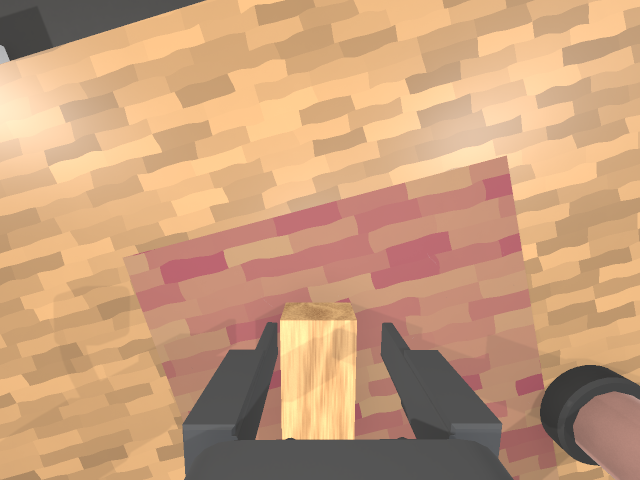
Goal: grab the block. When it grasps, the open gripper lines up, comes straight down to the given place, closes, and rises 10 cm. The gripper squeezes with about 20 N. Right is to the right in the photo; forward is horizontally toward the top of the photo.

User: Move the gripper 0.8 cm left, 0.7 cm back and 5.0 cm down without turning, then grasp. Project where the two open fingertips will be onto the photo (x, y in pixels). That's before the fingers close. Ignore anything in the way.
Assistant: (278, 316) and (356, 316)

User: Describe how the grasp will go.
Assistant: It's held firmly, and lifts cleanly.

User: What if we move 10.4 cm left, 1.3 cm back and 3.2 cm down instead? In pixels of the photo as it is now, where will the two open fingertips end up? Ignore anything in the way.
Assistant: (153, 334) and (240, 334)
